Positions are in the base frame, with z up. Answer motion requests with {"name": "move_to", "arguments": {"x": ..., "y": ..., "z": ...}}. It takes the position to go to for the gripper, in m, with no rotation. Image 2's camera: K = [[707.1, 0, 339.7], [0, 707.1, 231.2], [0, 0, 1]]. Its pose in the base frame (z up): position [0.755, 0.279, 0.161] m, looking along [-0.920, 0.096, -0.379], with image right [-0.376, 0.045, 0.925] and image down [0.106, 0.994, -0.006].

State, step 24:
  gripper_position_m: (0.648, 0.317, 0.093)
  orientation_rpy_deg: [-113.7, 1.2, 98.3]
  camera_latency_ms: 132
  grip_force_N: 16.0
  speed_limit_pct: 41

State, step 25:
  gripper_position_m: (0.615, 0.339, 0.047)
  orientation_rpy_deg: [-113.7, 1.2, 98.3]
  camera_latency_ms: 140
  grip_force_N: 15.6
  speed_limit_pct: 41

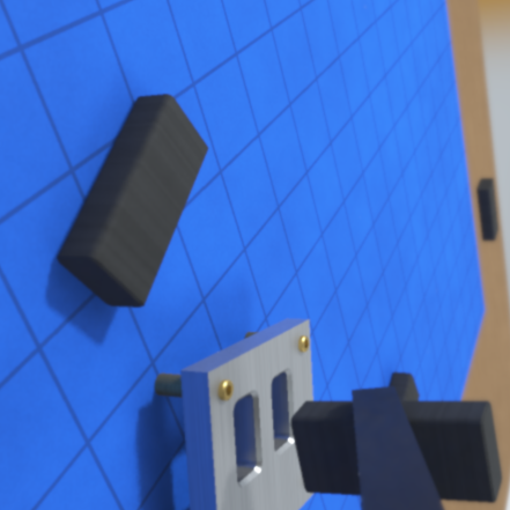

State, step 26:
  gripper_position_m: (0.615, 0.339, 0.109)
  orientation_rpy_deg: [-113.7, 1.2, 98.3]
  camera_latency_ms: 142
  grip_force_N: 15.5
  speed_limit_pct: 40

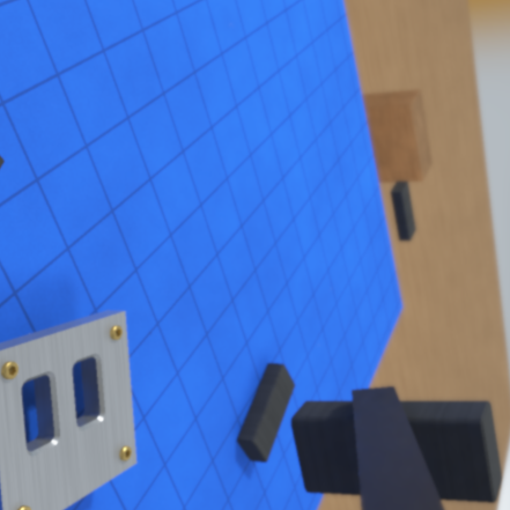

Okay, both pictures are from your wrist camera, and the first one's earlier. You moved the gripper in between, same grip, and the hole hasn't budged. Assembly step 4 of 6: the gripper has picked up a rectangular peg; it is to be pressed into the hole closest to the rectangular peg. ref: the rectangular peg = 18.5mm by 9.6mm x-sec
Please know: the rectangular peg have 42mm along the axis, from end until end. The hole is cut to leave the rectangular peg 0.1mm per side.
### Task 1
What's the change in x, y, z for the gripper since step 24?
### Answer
(-0.033, 0.022, 0.016)

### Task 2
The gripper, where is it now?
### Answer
(0.615, 0.339, 0.109)

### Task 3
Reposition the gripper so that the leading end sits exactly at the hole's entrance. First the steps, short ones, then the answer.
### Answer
Now at (0.615, 0.339, 0.109)
Move by (-0.001, 0.000, -0.078)
x: 0.615 - 0.001 = 0.614
y: 0.339 + 0.000 = 0.339
z: 0.109 - 0.078 = 0.031
Answer: {"name": "move_to", "arguments": {"x": 0.614, "y": 0.339, "z": 0.031}}
